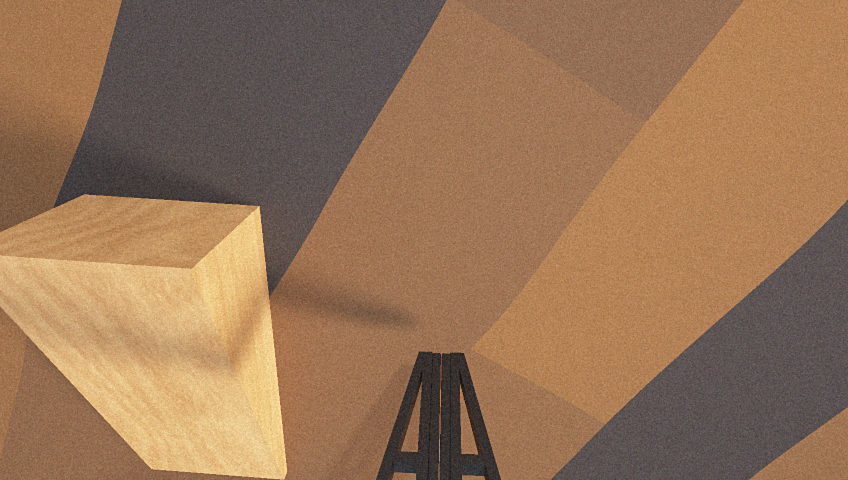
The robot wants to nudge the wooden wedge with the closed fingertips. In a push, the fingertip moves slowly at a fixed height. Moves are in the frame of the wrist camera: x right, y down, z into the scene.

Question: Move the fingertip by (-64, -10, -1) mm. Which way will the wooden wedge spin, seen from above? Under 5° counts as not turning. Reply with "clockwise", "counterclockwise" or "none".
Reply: counterclockwise

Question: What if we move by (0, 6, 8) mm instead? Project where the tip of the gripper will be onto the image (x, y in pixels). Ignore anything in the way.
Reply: (440, 370)
